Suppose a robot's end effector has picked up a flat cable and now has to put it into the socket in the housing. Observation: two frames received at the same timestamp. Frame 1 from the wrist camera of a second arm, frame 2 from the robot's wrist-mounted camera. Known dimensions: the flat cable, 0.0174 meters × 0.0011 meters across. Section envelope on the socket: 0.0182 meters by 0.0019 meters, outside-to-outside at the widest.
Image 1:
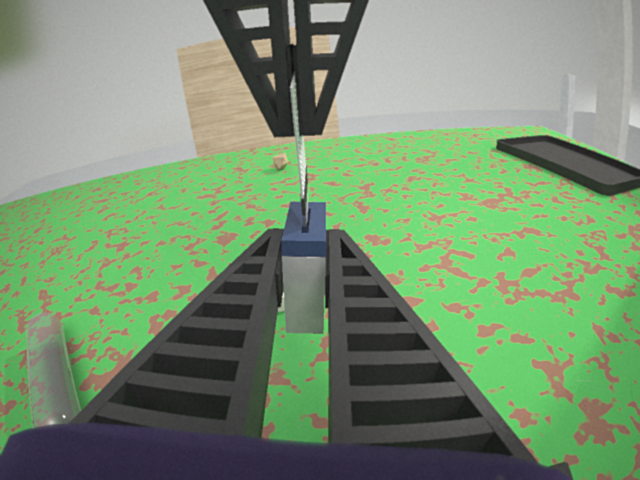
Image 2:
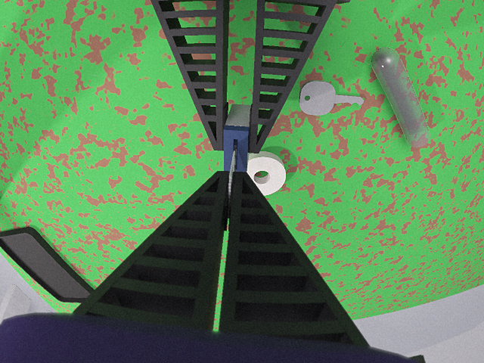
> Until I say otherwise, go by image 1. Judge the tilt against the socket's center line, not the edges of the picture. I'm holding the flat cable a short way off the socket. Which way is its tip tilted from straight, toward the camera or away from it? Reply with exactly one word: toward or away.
away
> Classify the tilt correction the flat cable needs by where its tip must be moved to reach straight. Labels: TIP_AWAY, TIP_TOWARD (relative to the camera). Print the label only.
TIP_TOWARD
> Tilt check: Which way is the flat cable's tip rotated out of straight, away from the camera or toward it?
The tip is rotated 15° away from the camera.
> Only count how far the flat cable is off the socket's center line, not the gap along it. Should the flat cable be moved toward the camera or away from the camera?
toward the camera
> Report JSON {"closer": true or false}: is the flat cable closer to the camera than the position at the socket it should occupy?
{"closer": false}
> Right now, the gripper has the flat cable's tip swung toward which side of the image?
Right
